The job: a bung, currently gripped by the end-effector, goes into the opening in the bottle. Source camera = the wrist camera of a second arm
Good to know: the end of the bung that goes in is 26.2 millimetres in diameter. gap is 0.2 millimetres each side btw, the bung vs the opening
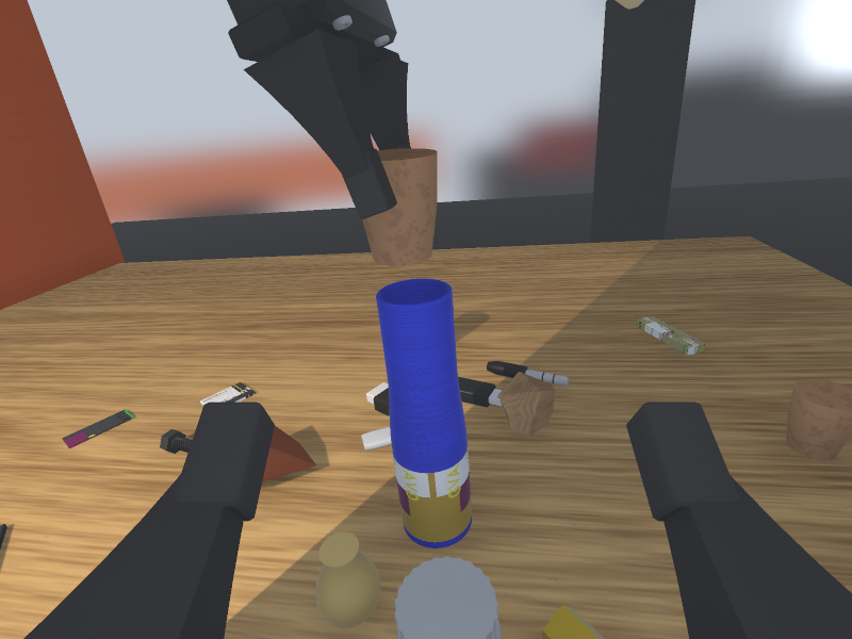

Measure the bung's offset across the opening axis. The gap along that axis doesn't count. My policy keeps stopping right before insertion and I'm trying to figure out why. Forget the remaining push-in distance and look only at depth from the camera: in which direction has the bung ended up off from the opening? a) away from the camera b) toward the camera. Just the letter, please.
b
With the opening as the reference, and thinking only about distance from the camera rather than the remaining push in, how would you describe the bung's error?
Closer to the camera than the target
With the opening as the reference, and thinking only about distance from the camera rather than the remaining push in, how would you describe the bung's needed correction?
Further from the camera
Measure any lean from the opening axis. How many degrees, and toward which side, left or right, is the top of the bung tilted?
2 degrees, right
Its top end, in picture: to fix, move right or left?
left
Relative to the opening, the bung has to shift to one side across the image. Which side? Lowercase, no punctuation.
right
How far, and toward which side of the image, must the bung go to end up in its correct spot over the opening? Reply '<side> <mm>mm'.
right 2.8mm
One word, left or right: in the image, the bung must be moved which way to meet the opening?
right
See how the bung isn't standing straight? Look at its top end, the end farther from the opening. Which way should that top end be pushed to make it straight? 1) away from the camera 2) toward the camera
1
